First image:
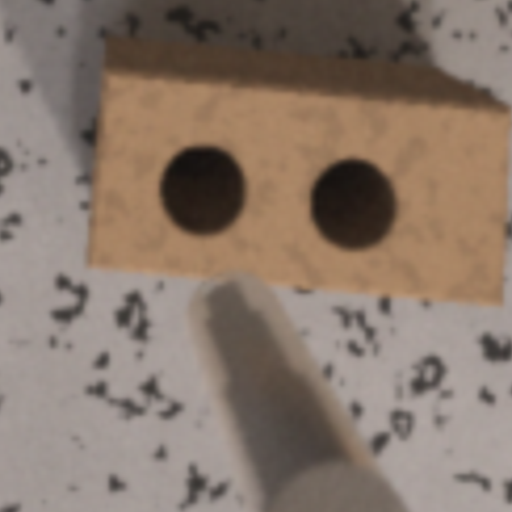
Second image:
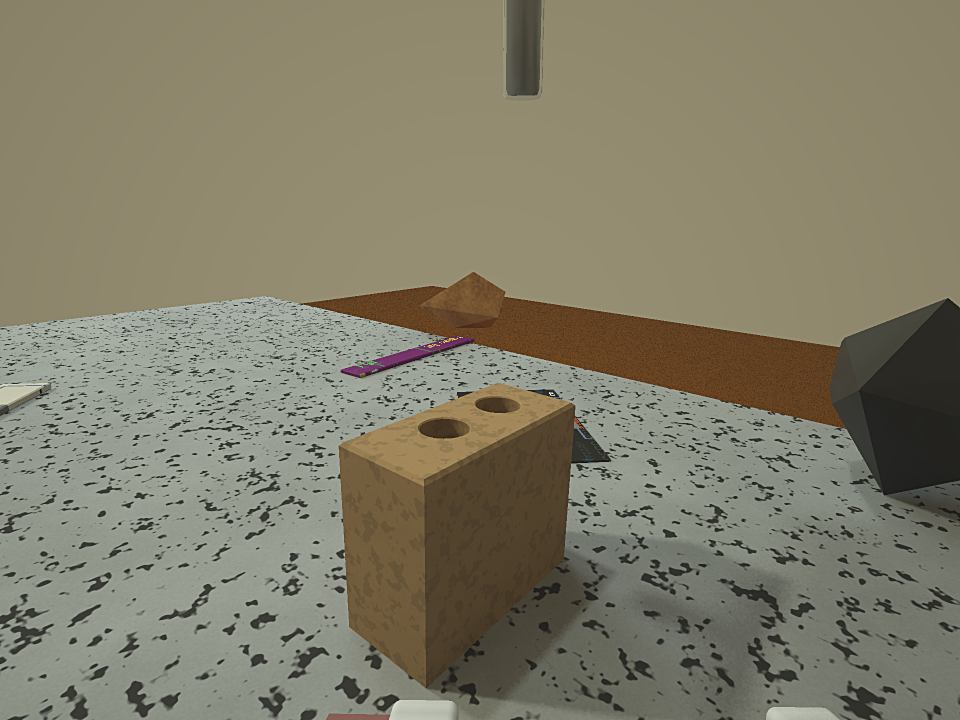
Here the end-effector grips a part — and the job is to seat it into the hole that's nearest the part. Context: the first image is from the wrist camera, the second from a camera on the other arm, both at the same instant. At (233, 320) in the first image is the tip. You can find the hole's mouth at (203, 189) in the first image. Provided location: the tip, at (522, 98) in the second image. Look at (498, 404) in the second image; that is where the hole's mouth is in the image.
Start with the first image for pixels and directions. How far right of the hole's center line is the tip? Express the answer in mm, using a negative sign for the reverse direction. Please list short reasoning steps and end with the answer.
Tip at (233, 320), hole at (203, 189)
Gap along the axis ≈ 72.4 mm
Pushed straight in, it lands at (190, 168)
Its miss has a component of 12.7 px left
Scale that way ≈ 7.4 px/mm
Offset = 12.7 / 7.4 = 1.7 mm
Answer: -1.7

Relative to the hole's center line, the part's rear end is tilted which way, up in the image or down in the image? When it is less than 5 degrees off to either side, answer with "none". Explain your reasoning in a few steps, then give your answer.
Tip at (233, 320)
30 mm back along its center line: (292, 447)
If it were straight, that would be at (268, 447)
The difference has a component of 0.2 px down in the image
At about 16.16 px/mm, that's 0.2 / 16.16 = 0.0 mm
Its rear end leans asin(0.0 / 30) = 0° that way
Answer: none

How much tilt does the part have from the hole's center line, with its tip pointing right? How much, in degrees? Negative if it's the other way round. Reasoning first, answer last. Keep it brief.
Tip at (233, 320)
30 mm back along its center line: (292, 447)
If it were straight, that would be at (268, 447)
The difference has a component of 24.0 px right
At about 14.91 px/mm, that's 24.0 / 14.91 = 1.6 mm
Its rear end leans asin(1.6 / 30) = 3° that way, so its tip points left
Answer: -3

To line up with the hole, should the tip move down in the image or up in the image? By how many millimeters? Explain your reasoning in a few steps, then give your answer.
Tip at (233, 320), hole at (203, 189)
Gap along the axis ≈ 72.4 mm
Pushed straight in, it lands at (190, 168)
Its miss has a component of 20.9 px up in the image
Scale that way ≈ 7.78 px/mm
Offset = 20.9 / 7.78 = 2.7 mm
Answer: down, 2.7 mm

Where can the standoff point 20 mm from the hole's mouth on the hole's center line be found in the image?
(213, 221)

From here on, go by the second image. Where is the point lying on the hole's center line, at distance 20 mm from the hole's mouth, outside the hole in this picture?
(500, 328)

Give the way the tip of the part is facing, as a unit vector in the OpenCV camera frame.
[0.01, 0.95, 0.32]

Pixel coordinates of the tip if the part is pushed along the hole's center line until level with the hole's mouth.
(510, 404)
